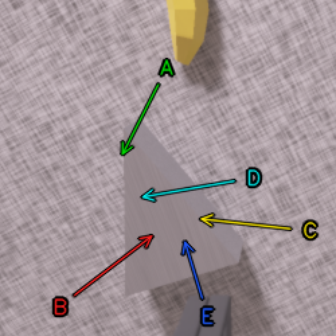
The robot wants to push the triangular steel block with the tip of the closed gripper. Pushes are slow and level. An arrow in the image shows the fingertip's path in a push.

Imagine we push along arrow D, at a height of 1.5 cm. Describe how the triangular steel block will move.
It slides, and turns counterclockwise by about 40° (seen from above).
